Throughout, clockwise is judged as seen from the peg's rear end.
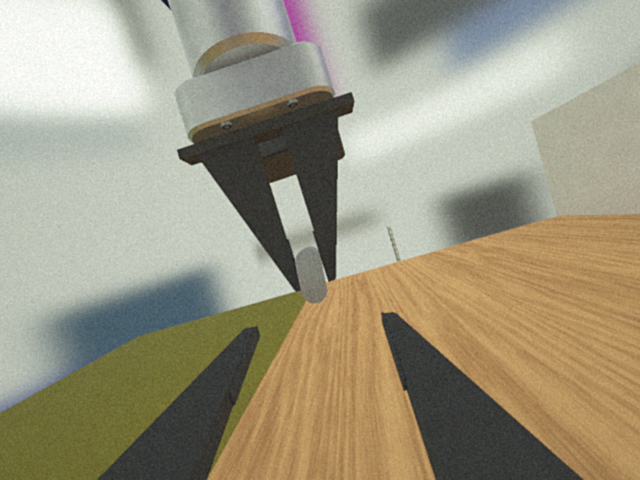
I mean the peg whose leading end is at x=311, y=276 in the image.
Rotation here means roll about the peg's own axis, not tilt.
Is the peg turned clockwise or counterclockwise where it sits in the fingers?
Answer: Counterclockwise

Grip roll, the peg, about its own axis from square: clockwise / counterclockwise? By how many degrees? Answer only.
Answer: Counterclockwise, 5 degrees
